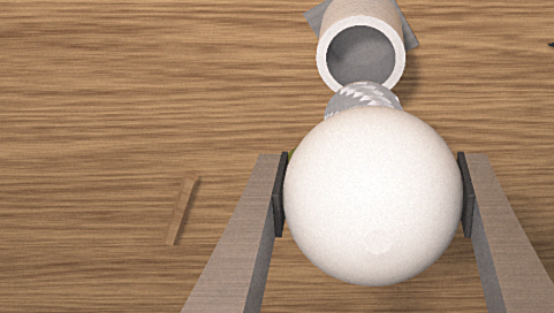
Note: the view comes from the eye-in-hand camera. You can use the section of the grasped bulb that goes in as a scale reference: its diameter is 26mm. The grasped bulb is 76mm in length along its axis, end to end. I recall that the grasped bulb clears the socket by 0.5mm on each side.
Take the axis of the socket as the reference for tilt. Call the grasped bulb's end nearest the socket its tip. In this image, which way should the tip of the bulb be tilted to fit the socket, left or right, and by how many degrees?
Right, 2.6 degrees

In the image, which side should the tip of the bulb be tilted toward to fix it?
Right

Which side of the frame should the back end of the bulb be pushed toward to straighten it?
Left

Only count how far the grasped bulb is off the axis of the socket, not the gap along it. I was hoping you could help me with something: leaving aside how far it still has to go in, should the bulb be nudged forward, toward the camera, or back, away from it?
back

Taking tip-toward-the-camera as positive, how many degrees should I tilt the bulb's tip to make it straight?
6.2 degrees

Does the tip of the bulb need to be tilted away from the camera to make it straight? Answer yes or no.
no

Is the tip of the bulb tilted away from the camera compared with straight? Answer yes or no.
yes

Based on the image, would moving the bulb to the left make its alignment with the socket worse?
No
